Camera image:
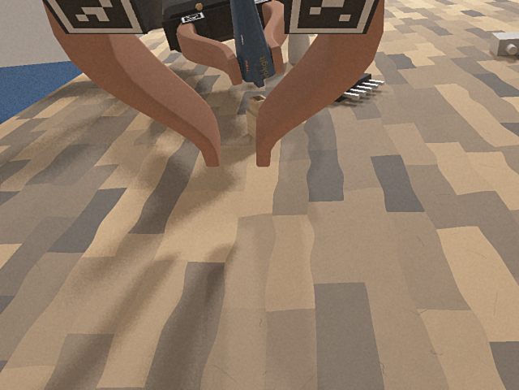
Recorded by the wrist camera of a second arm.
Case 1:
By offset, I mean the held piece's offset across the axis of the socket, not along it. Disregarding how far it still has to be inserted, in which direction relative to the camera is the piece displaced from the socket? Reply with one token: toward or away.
toward

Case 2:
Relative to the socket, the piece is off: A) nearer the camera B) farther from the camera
A

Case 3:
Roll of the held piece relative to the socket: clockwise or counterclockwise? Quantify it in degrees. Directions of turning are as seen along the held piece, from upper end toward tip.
Can't tell exactly from this view: probably between 32° clockwise and 2° counterclockwise. A closer look or another angle would help.

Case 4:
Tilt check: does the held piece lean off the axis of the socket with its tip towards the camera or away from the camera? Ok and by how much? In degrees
away, 6°

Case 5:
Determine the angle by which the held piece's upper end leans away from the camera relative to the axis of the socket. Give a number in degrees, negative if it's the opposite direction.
-6

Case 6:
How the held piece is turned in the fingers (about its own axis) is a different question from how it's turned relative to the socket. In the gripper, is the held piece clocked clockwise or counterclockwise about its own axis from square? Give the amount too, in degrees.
Unclear from this view: probably between 16° clockwise and 18° counterclockwise. I'd look again from closer, or from another side.

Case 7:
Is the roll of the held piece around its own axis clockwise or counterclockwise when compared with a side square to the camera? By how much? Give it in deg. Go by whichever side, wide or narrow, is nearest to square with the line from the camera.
Hard to tell from this view: somewhere between 5° counterclockwise and 39° counterclockwise. A closer look or another angle would help.

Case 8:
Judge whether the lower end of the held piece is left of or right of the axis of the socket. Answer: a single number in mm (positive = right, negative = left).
+1

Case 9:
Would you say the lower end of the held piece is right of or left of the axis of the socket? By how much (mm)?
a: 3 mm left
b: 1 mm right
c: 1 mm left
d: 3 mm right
b

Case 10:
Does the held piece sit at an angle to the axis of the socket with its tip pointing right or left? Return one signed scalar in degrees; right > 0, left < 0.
+5

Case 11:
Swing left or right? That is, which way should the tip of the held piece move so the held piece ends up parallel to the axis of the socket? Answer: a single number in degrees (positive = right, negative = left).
-5
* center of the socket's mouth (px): [258, 98]
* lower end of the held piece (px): [259, 85]
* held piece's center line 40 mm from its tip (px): [244, 10]
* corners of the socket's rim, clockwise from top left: [251, 97], [259, 95], [265, 99], [257, 101]
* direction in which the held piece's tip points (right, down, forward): [0.19, 0.77, 0.60]
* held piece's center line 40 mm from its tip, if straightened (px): [251, 7]
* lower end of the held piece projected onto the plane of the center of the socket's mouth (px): [260, 100]
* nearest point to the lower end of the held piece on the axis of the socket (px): [256, 83]
